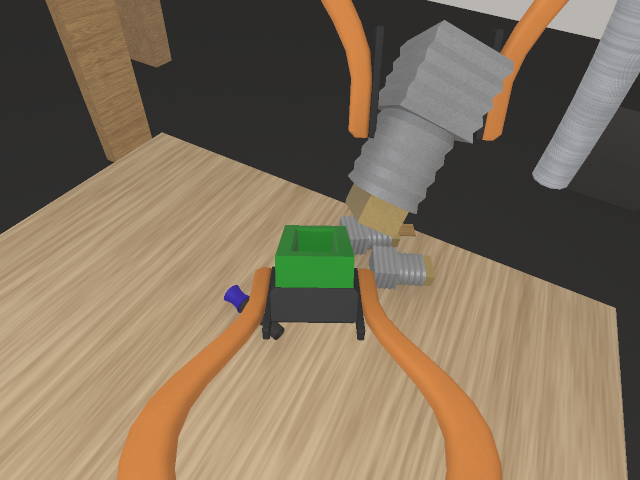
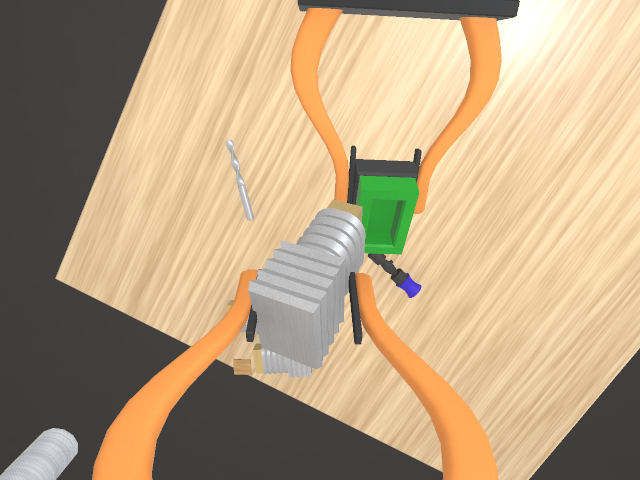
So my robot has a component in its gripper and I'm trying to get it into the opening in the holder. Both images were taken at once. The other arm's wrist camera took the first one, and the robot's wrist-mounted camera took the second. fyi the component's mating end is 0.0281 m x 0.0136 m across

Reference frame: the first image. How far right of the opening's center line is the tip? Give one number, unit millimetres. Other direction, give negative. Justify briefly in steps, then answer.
Tip at [367, 218], opening at [315, 238]
Gap along the axis ≈ 9.6 mm
Pushed straight in, it lands at [365, 244]
Its miss has a component of 50.7 px right
Scale that way ≈ 2.71 px/mm
Offset = 50.7 / 2.71 = 18.7 mm
So: 18.7

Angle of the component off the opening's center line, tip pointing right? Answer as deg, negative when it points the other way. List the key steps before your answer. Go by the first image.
Tip at [367, 218]
50 mm back along its center line: [437, 82]
If it were straight, that would be at [375, 66]
The difference has a component of 64.0 px right
At about 3.14 px/mm, that's 64.0 / 3.14 = 20.4 mm
Its back end leans asin(20.4 / 50) = 24° that way, so its tip points left
So: -24

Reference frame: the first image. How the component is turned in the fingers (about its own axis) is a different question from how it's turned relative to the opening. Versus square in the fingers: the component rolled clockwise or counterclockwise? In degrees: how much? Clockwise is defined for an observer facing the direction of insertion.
counterclockwise, 5°

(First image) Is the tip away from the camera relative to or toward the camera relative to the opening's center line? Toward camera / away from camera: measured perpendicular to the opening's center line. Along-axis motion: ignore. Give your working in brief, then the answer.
The first image: tip at [367, 218], opening at [315, 238]
The second image: tip at [347, 227], opening at [383, 224]
Let g be the gap along the axis, d the offset away from the first image's camera, and s the offset to the right in the first image
s ≈ 18.7 mm
In the first image it looks 7.4 mm out along the axis: 0.96 g + 0.28 d - 0.02 s = 7.4
In the second image it looks -1.8 mm out along the axis: 0.68 g + 0.69 d - 0.26 s = -1.8
Solving: g = 9.5 mm, d = -5.0 mm
So: toward

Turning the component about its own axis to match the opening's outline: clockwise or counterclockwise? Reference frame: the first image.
clockwise

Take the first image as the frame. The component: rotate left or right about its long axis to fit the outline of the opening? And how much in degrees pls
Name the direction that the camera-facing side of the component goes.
left, 5°
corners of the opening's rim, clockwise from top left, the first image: [297, 228], [332, 229], [336, 251], [293, 250]
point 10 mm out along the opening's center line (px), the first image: [315, 212]
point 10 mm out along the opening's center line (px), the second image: [385, 239]
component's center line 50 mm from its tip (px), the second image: [298, 309]
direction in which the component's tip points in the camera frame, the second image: [0.40, -0.61, 0.68]
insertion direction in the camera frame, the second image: [0.00, -0.69, 0.72]
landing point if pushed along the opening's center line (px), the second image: [346, 213]
